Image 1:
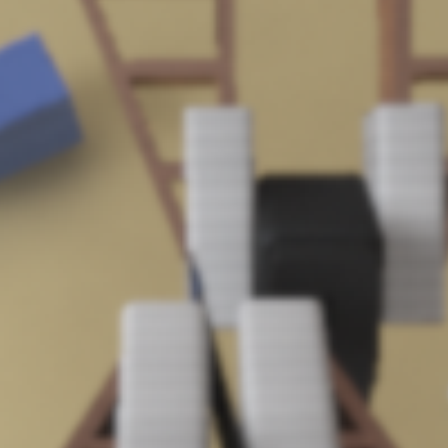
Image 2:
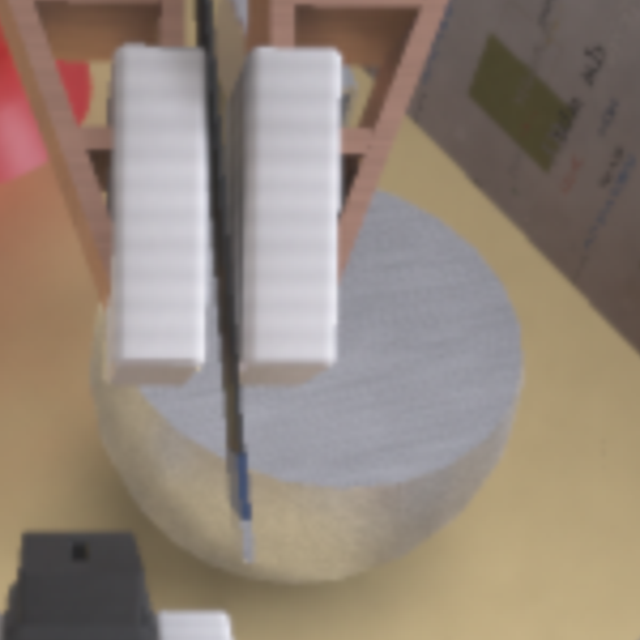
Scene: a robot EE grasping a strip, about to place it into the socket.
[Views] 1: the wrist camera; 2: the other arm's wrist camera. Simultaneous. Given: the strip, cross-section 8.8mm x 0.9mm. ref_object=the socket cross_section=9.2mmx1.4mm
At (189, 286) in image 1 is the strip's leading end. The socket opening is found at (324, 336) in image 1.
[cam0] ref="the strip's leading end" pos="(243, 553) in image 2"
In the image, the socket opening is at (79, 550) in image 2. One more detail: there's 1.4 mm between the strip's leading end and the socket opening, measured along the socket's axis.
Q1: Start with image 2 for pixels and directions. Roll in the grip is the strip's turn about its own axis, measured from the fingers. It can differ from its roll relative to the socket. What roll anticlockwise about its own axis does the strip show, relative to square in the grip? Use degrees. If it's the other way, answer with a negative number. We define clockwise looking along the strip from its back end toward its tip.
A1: 0
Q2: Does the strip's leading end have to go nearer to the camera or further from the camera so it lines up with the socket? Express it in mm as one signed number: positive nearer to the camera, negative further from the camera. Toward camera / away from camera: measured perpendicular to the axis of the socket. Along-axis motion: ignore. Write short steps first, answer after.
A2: Image 2: tip at (243, 553), socket at (79, 550)
Image 1: tip at (189, 286), socket at (324, 336)
Let g be the gap along the axis, d the offset away from image 2's camera, and s the offset to the right in image 2
s ≈ 16.0 mm
In image 2 it looks -0.1 mm out along the axis: 0.98 g + 0.21 d - 0.01 s = -0.1
In image 1 it looks -8.3 mm out along the axis: 0.48 g + 0.85 d - 0.23 s = -8.3
Solving: g = 1.4 mm, d = -6.2 mm
So: -6.2
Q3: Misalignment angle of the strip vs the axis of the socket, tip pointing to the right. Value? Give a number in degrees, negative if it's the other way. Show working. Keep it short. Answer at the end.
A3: Tip at (243, 553)
30 mm back along its center line: (219, 224)
If it were straight, that would be at (257, 222)
The difference has a component of 37.7 px to the left
At about 11.28 px/mm, that's 37.7 / 11.28 = 3.3 mm
Its back end leans asin(3.3 / 30) = 6° that way, so its tip points to the right
So: +6
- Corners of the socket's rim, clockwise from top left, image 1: (319, 301), (331, 301), (329, 371), (317, 371)
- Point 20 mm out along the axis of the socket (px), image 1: (341, 428)
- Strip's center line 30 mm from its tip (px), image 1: (226, 429)
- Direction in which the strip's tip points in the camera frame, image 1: [-0.15, -0.47, 0.87]
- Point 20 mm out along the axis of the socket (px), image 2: (80, 346)
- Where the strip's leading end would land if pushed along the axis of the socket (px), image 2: (242, 568)
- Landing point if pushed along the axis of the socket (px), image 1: (189, 280)
